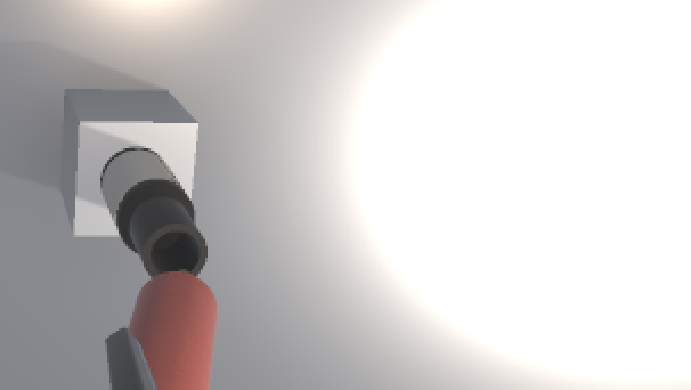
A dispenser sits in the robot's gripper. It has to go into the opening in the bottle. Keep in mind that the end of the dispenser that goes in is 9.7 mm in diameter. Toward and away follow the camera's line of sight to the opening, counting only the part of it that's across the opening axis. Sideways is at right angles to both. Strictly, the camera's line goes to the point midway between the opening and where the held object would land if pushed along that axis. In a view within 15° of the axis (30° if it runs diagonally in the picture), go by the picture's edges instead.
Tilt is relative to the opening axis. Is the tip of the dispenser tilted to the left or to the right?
The tip is tilted to the right.
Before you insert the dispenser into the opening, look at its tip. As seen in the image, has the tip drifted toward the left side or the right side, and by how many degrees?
The right side, 13 degrees
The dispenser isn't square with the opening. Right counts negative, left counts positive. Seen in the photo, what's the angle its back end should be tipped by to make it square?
-13°
